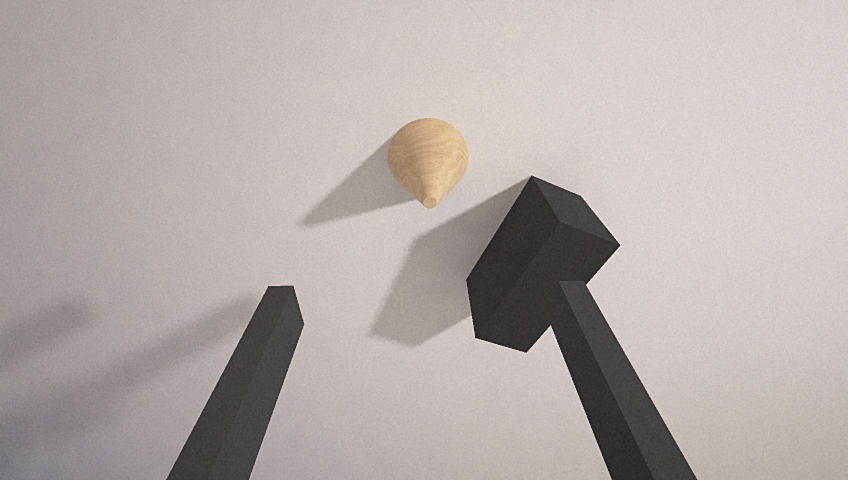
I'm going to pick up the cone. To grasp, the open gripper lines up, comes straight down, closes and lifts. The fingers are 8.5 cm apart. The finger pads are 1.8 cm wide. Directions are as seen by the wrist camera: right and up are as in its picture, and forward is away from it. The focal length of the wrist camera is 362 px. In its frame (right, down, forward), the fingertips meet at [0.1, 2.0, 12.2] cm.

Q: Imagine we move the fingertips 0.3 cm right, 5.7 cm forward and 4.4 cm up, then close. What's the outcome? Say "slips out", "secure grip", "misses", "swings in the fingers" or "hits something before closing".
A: secure grip

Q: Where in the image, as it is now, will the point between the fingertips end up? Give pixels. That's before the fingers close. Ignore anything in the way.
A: [432, 191]

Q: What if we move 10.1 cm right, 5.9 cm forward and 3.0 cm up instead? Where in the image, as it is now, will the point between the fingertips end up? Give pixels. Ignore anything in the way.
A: [626, 220]

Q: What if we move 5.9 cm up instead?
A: [426, 125]
